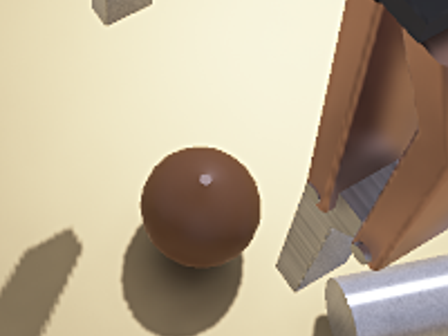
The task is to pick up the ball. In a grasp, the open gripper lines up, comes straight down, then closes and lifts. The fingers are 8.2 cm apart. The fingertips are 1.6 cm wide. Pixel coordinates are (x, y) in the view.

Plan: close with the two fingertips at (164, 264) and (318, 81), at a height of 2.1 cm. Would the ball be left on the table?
No.
